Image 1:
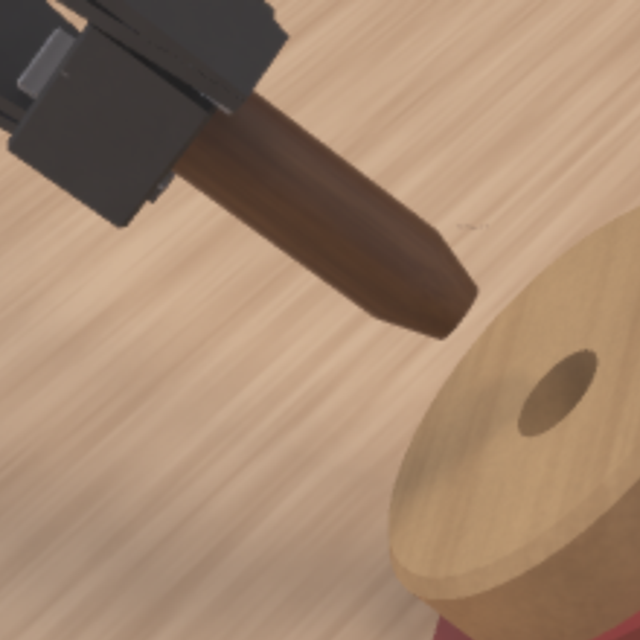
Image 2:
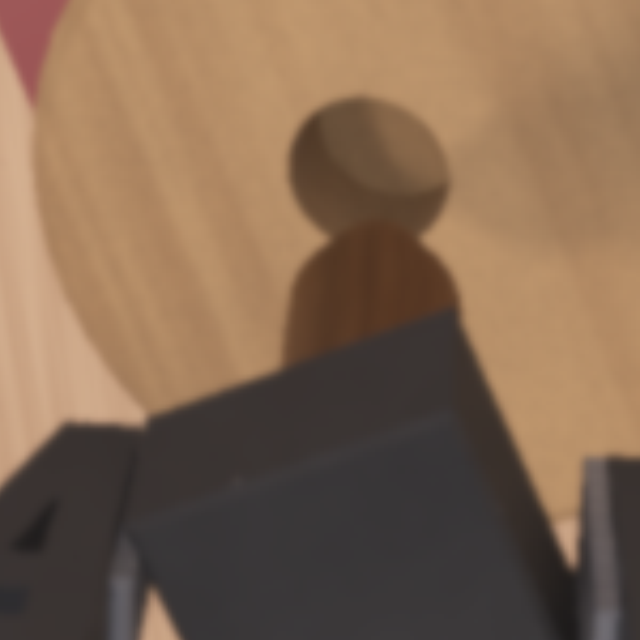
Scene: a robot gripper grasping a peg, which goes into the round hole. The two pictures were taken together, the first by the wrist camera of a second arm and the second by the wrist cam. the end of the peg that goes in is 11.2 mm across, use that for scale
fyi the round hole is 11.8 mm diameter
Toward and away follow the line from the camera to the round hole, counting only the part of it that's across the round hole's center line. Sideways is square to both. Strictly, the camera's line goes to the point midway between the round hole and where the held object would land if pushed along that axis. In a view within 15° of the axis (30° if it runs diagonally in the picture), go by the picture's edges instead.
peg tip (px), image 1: (459, 314)
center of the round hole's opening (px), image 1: (557, 393)
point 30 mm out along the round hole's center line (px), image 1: (342, 202)
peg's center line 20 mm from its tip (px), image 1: (296, 192)
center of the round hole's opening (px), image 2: (367, 174)
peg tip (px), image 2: (377, 266)
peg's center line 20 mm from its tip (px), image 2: (368, 407)
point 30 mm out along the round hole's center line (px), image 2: (265, 363)
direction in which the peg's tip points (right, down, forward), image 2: [0.06, -0.30, 0.95]
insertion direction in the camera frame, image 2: [0.24, -0.30, 0.92]
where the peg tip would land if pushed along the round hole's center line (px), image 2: (413, 192)
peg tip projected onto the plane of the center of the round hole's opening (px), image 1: (544, 389)
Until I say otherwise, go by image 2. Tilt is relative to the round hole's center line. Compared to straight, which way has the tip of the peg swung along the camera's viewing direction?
Away from the camera
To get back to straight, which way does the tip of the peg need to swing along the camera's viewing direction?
Toward the camera
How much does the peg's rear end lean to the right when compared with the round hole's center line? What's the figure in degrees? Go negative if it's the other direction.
9
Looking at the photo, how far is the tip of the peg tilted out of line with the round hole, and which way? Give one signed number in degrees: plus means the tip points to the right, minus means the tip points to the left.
-9°
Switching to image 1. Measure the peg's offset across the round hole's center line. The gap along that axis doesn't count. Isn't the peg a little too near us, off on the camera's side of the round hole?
No
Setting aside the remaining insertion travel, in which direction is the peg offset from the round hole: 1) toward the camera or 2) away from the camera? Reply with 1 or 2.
2
